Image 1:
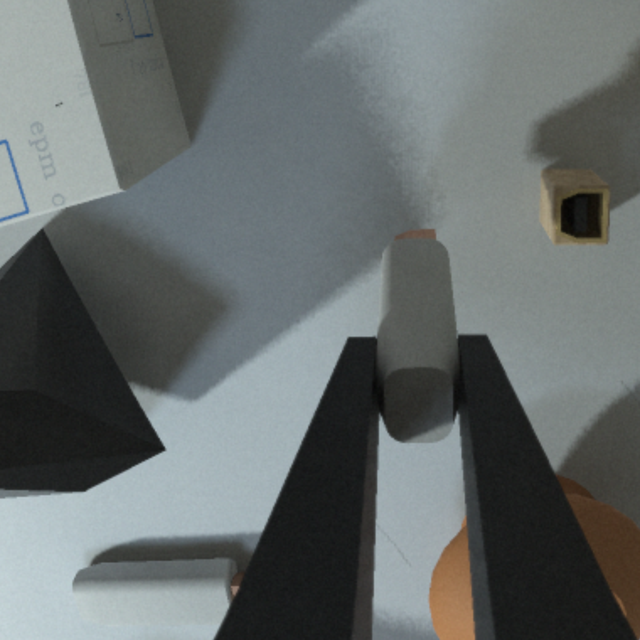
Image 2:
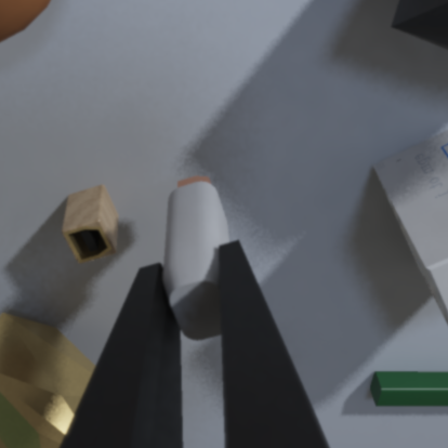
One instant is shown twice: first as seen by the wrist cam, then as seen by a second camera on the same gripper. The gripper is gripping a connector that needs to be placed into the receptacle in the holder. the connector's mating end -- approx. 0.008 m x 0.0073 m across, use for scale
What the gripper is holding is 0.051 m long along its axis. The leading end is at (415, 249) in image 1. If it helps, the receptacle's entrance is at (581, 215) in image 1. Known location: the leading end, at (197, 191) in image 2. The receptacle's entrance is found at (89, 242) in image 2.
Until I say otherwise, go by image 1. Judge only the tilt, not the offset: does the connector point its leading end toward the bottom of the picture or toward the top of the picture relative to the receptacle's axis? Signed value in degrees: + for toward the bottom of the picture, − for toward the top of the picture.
-8
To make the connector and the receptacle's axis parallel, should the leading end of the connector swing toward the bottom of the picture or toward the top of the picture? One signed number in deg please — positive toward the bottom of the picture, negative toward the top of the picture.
8
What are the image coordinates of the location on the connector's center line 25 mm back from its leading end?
(416, 313)
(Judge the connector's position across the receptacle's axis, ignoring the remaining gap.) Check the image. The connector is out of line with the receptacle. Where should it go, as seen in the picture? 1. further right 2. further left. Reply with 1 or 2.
1
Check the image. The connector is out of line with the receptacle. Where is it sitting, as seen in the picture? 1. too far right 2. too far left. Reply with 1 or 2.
2
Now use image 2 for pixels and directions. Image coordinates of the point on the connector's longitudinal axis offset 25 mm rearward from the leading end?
(198, 240)
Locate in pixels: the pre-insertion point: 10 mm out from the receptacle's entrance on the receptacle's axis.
(86, 267)
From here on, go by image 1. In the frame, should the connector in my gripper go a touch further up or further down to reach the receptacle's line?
up
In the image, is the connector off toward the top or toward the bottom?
Bottom
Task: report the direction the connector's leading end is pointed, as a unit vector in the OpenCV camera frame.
[0.00, -0.50, 0.87]
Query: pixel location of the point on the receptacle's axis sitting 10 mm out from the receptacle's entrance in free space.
(592, 228)
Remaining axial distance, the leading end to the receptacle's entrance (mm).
0.7 mm
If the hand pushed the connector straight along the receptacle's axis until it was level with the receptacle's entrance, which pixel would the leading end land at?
(415, 248)
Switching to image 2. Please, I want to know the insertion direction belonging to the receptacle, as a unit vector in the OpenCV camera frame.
[-0.04, -0.61, 0.79]
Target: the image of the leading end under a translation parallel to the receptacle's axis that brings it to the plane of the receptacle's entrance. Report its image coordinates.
(197, 189)
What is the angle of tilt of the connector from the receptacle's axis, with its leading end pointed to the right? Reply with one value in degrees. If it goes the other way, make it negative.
3
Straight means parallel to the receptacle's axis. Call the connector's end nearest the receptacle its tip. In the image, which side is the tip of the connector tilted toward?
Right
